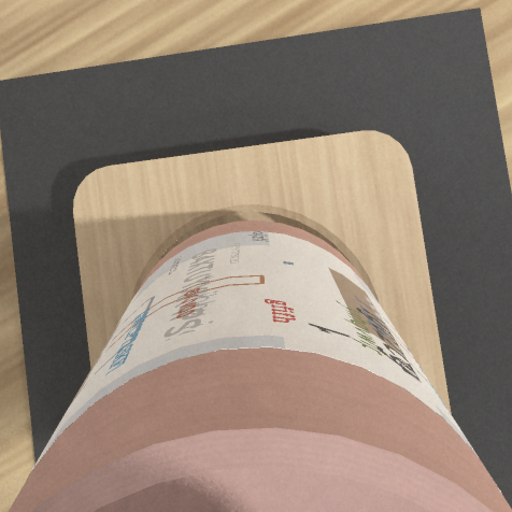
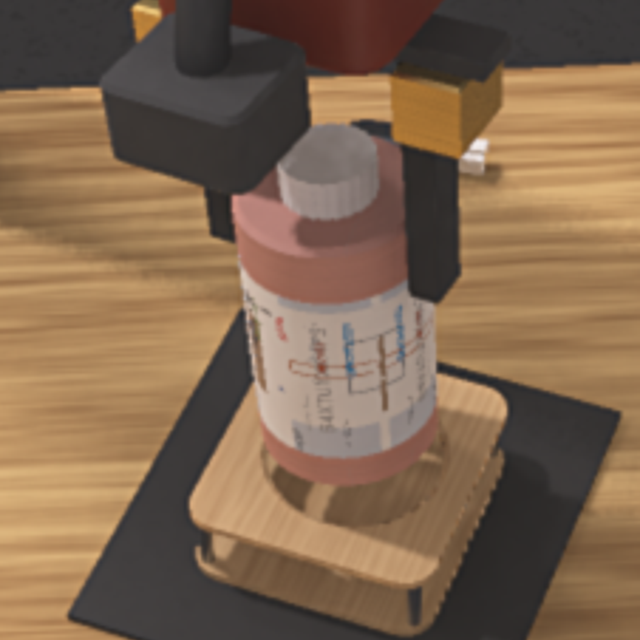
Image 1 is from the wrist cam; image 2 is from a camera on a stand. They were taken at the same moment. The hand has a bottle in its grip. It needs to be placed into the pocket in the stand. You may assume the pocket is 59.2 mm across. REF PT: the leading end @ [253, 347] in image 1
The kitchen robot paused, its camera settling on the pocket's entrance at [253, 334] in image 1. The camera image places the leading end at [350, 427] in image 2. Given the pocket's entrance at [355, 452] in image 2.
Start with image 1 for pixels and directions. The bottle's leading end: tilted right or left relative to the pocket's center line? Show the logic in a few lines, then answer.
Leading end at [253, 347]
50 mm back along its center line: [257, 479]
If it were straight, that would be at [227, 456]
The difference has a component of 34.1 px right
At about 6.94 px/mm, that's 34.1 / 6.94 = 4.9 mm
Its back end leans asin(4.9 / 50) = 6° that way, so its leading end points left
=> Left

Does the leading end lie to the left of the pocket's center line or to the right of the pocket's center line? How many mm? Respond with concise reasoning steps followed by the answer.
Leading end at [253, 347], pocket at [253, 334]
Gap along the axis ≈ 13.1 mm
Pushed straight in, it lands at [258, 330]
Its miss has a component of 3.8 px right
Scale that way ≈ 4.12 px/mm
Offset = 3.8 / 4.12 = 0.9 mm
=> 0.9 mm right

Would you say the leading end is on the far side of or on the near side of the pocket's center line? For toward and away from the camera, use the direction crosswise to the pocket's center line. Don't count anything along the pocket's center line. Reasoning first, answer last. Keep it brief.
Image 1: leading end at [253, 347], pocket at [253, 334]
Image 2: leading end at [350, 427], pocket at [355, 452]
Let g be the gap along the axis, d the offset away from image 1's camera, and s the offset to the right in image 1
s ≈ 0.9 mm
In image 1 it looks 2.6 mm out along the axis: 0.29 g + 0.96 d - 0.01 s = 2.6
In image 2 it looks 8.3 mm out along the axis: 0.65 g + 0.54 d + 0.54 s = 8.3
Solving: g = 13.0 mm, d = -1.2 mm
=> Near side

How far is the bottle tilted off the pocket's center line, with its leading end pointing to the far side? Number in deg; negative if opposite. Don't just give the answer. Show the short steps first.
If it were straight, the bottle would be seen about 18° from end-on
It's seen about 21° from end-on
Its back end leans 21 - 18 = 3° to the far side, so its leading end points to the near side
=> -3

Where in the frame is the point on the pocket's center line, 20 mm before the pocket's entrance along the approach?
[245, 362]

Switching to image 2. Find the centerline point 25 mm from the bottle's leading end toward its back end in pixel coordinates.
[345, 368]

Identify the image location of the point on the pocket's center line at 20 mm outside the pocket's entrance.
[354, 412]

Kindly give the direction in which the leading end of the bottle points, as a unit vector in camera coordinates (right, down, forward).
[0.07, 0.60, 0.80]

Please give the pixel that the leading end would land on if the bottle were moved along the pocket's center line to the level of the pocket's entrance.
[351, 453]

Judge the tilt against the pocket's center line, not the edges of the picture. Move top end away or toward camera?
toward
